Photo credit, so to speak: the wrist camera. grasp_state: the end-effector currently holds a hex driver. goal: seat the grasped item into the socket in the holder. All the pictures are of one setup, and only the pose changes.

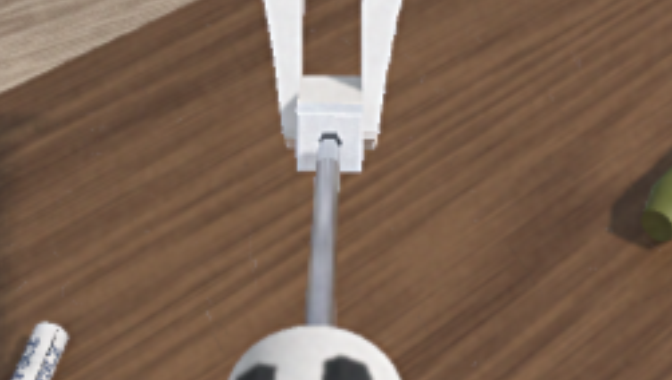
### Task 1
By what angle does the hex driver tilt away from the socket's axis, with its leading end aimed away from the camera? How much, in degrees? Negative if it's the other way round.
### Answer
0
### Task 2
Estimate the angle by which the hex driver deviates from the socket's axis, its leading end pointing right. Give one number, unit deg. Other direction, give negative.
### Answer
0
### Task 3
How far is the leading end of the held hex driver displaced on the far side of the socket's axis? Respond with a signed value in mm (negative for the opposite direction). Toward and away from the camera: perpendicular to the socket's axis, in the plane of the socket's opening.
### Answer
0.0
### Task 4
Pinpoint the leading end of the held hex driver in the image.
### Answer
(329, 148)
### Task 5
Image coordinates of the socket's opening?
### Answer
(329, 143)

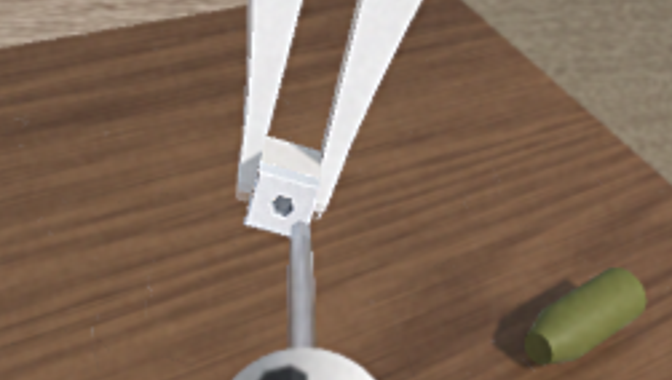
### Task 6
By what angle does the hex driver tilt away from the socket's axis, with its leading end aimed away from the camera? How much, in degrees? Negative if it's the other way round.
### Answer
6
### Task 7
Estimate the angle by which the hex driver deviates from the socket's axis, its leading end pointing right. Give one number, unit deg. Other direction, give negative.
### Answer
-1
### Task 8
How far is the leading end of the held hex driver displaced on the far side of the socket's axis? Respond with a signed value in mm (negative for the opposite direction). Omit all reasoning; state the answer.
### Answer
1.2
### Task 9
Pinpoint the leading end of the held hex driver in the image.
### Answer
(300, 230)
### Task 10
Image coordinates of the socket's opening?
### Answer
(281, 207)

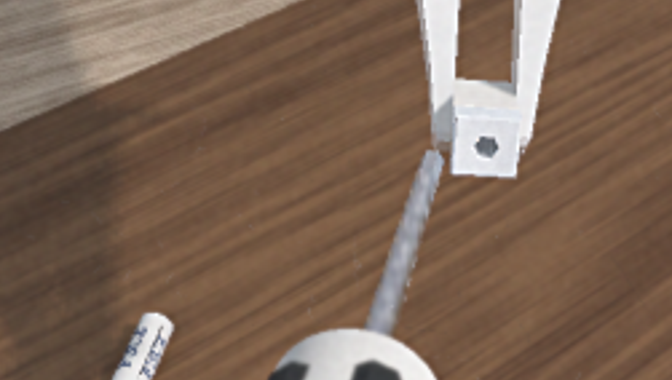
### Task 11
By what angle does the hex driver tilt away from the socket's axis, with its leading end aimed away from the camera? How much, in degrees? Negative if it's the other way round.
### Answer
1
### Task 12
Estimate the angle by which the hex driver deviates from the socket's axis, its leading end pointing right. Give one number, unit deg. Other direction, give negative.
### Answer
6
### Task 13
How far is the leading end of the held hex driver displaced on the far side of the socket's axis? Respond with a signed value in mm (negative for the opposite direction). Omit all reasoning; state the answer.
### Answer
0.4
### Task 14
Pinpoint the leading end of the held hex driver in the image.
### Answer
(432, 159)
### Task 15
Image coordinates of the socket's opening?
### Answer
(485, 147)

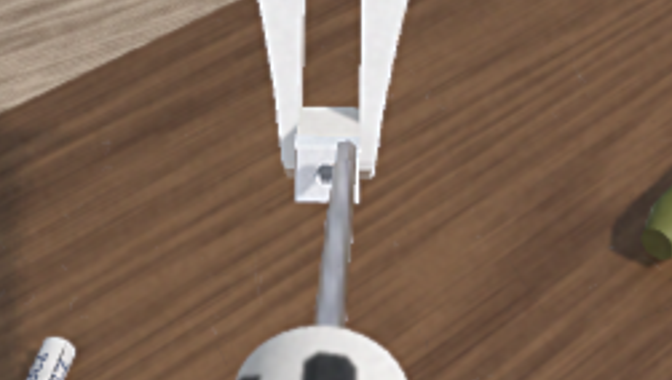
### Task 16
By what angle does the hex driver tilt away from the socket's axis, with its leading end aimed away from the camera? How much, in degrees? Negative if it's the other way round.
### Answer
0
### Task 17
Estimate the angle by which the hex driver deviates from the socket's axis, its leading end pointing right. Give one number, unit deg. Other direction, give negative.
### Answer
1
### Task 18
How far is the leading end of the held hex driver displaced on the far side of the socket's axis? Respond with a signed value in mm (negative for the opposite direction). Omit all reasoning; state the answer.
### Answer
-7.0
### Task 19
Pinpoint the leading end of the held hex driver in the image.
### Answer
(346, 150)
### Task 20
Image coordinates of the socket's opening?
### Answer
(326, 175)

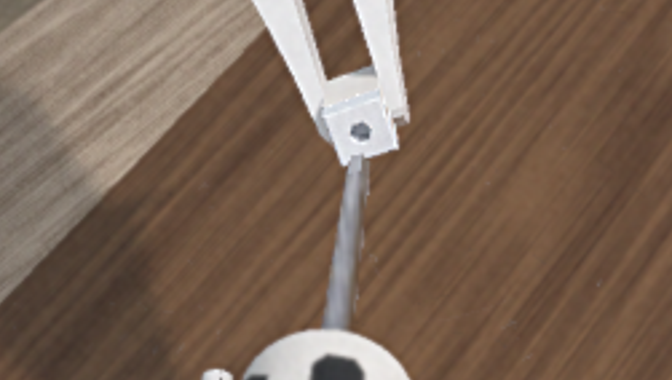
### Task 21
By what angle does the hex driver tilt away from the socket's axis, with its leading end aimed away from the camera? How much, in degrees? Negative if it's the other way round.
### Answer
2
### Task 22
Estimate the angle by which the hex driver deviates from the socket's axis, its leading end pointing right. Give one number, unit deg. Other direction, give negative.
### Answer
3
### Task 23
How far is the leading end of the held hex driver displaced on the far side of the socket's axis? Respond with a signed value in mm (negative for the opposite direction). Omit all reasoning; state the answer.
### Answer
-1.6
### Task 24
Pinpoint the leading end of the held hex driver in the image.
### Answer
(359, 163)
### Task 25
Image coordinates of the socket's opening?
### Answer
(360, 133)
